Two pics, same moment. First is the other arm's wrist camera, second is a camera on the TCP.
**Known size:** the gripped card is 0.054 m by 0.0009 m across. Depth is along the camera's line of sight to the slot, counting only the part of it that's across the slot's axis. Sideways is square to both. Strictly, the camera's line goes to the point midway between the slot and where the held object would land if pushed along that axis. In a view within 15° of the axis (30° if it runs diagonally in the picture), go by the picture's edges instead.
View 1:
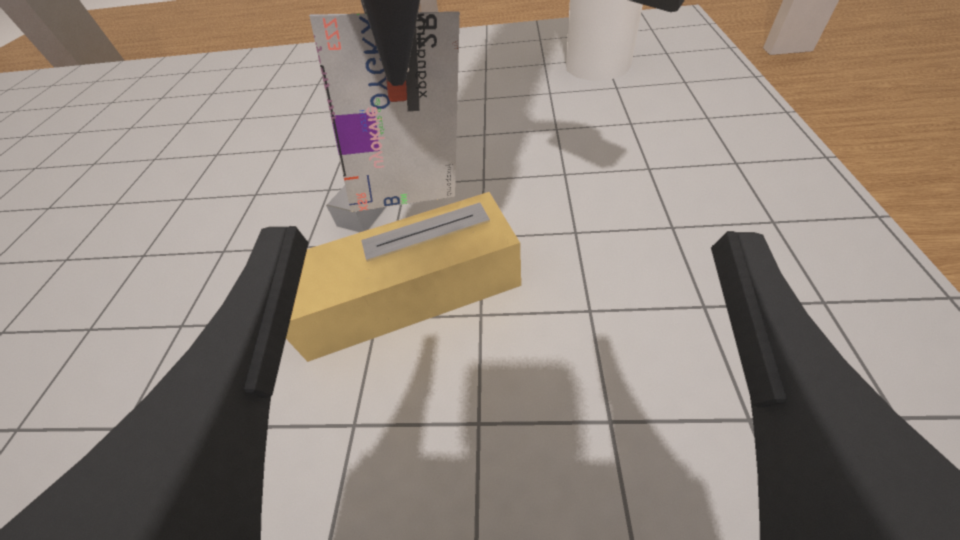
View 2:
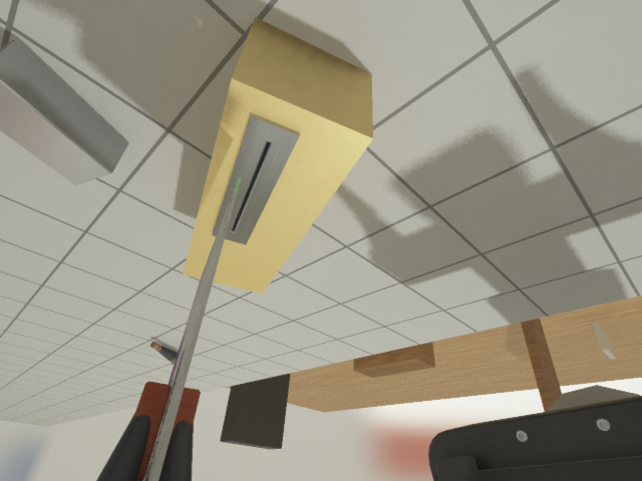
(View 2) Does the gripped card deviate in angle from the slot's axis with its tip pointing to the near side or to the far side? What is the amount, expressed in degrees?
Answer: far side, 10 deg

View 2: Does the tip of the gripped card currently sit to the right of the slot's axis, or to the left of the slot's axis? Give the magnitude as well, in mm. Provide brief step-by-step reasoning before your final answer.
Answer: Tip at (218, 233), slot at (247, 194)
Gap along the axis ≈ 16.2 mm
Pushed straight in, it lands at (228, 199)
Its miss has a component of 17.4 px left
Scale that way ≈ 2.72 px/mm
Offset = 17.4 / 2.72 = 6.4 mm
Final answer: left, 6.4 mm

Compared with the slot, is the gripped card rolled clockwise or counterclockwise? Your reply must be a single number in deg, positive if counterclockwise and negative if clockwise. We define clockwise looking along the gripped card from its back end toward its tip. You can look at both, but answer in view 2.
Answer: -1

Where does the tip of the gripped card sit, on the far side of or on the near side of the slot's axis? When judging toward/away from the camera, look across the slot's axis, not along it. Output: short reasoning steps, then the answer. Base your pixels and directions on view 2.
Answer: View 2: tip at (218, 233), slot at (247, 194)
View 1: tip at (404, 203), slot at (425, 229)
Let g be the gap along the axis, d the offset away from view 2's camera, and s the offset to the right in view 2
s ≈ -6.4 mm
In view 2 it looks 16.2 mm out along the axis: 0.76 g + 0.64 d + 0.02 s = 16.2
In view 1 it looks -6.9 mm across the axis (right is positive): -0.99 d + 0.13 s = -6.9
Solving: g = 16.3 mm, d = 6.1 mm
Final answer: far side

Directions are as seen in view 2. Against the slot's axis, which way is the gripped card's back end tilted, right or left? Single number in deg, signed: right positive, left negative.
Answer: 0
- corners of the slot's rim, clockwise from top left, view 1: (378, 244), (470, 214), (471, 215), (378, 245)
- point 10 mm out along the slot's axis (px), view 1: (421, 216)
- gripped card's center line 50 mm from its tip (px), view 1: (396, 109)
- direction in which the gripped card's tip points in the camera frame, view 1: [-0.07, 0.68, 0.73]
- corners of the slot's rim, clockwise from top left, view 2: (265, 144), (270, 146), (234, 231), (231, 230)
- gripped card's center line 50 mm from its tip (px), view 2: (179, 366)
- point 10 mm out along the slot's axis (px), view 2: (242, 215)
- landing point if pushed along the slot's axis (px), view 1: (411, 226)
